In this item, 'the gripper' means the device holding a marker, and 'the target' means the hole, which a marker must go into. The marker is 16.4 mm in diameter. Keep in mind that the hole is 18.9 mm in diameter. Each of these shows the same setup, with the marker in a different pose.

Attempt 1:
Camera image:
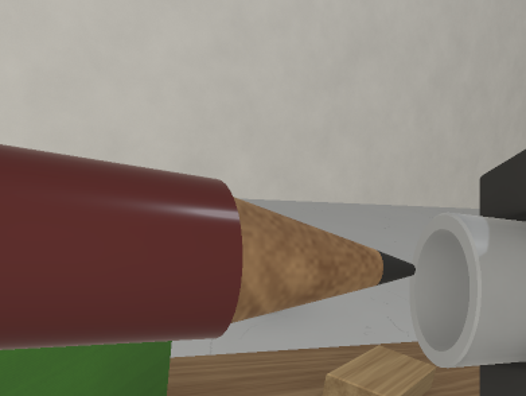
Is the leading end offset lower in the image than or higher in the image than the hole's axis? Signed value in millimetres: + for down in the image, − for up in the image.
-2.9
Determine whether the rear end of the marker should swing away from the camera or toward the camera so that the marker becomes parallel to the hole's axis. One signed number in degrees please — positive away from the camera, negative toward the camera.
+13
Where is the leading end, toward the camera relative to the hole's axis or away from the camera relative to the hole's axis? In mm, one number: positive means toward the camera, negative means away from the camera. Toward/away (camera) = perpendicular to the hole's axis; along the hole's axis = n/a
+3.8
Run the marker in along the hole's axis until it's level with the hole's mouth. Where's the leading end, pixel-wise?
(451, 271)

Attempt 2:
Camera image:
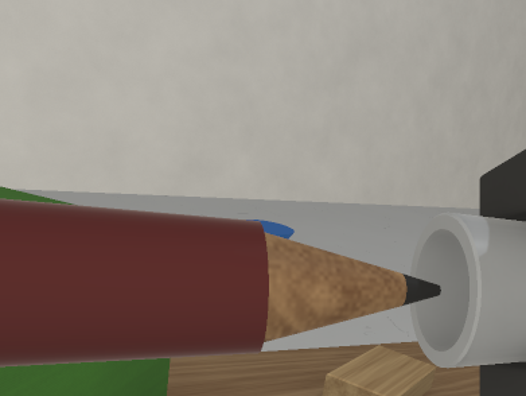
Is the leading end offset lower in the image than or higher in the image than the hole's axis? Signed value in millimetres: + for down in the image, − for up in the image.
0.0
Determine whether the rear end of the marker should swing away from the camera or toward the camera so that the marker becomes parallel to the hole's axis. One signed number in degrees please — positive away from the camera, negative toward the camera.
0
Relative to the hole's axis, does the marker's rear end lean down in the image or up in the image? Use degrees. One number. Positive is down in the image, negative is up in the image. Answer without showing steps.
0
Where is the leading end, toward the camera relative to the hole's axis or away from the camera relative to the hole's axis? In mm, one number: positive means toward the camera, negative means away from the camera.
0.0
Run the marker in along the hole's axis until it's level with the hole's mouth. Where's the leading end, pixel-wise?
(439, 290)

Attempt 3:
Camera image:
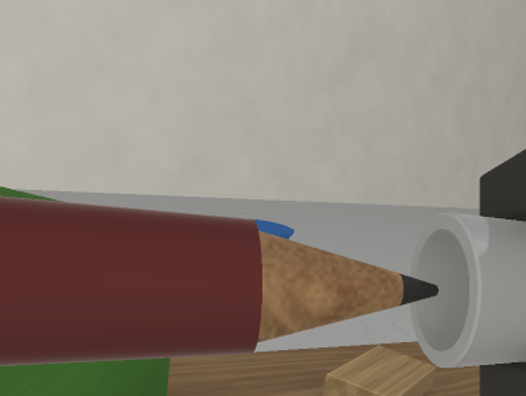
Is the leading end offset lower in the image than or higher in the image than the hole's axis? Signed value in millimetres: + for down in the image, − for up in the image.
0.0
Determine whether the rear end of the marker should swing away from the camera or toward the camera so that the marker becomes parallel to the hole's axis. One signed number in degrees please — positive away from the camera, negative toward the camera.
0
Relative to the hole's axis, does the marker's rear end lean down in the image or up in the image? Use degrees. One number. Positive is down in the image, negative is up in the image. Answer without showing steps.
0
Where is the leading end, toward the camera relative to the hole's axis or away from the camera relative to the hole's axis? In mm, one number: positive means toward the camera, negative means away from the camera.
+0.6
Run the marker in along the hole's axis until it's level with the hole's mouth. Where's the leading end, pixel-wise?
(441, 290)

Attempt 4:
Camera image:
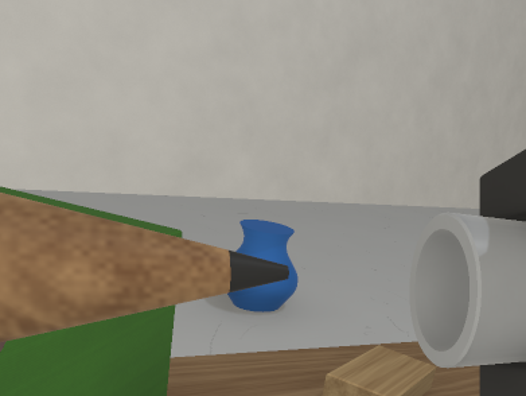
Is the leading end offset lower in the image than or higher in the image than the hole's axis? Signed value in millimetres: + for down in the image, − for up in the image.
-1.9
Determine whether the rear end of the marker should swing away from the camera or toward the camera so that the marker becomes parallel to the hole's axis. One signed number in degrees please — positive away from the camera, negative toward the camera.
-1
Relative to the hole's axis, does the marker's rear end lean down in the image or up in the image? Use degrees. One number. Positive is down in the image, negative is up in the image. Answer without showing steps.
+1
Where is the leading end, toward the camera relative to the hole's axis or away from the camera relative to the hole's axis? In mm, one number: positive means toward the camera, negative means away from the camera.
+4.0
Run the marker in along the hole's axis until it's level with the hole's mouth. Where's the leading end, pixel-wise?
(451, 278)

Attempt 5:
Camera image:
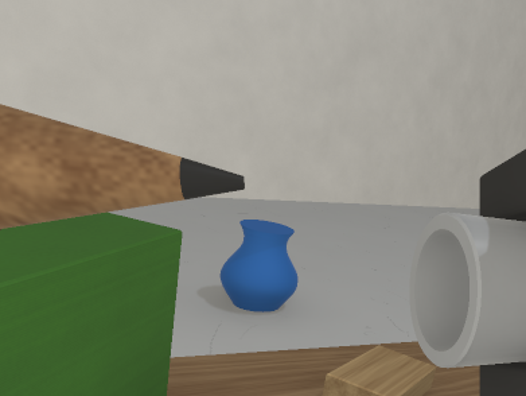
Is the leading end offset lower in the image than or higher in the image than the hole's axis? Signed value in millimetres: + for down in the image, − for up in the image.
-12.8
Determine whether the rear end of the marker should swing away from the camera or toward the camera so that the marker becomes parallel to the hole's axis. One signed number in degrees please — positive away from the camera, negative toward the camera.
-12
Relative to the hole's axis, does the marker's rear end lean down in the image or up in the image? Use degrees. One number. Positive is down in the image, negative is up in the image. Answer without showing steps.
+3
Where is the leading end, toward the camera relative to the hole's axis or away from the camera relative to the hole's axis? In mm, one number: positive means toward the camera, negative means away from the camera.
-2.5
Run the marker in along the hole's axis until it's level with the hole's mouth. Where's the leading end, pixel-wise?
(436, 207)

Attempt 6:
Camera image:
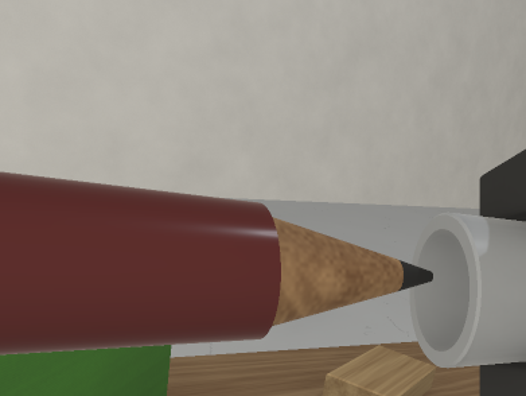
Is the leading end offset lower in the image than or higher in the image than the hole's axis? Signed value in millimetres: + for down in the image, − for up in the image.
-2.1
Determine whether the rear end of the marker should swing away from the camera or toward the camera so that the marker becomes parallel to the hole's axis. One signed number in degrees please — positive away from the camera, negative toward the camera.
+9
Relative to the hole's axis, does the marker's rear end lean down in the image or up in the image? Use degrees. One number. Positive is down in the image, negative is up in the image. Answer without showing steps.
0
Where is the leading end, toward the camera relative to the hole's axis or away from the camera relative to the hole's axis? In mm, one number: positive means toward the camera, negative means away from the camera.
-1.5
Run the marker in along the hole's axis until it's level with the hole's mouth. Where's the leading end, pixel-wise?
(435, 276)

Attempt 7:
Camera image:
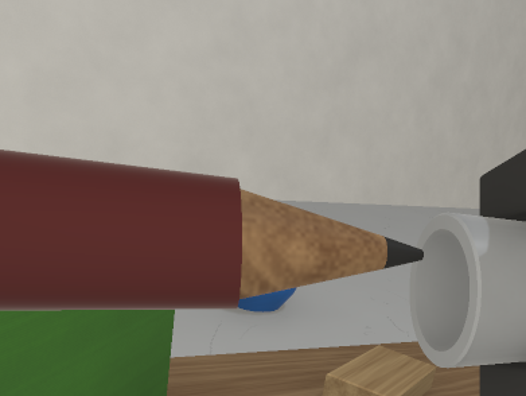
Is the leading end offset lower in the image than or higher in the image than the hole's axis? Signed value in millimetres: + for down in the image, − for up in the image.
-5.4
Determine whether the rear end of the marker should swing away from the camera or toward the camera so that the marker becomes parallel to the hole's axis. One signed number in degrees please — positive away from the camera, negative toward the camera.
-2
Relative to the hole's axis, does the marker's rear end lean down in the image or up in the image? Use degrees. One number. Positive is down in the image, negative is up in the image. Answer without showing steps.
0
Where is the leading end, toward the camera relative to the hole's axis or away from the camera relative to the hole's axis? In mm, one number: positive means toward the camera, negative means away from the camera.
-2.2
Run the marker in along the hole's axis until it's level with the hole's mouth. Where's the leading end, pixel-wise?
(434, 255)

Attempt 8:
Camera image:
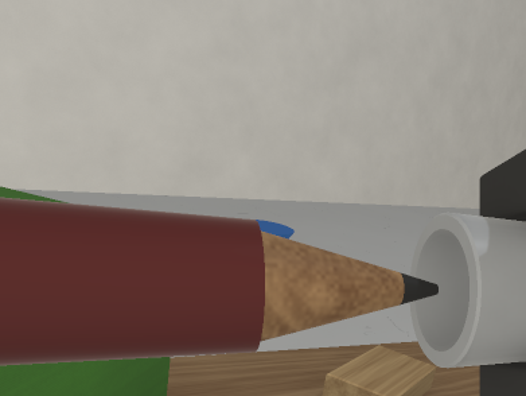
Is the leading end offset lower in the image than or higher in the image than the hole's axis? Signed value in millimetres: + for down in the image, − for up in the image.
-0.1
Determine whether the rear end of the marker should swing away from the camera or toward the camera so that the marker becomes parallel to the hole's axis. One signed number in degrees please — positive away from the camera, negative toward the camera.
0
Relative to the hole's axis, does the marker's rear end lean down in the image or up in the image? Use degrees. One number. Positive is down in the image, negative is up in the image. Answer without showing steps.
0
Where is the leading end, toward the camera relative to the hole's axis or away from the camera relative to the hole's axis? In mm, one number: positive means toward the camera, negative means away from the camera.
0.0
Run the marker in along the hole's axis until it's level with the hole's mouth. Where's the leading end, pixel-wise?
(439, 289)
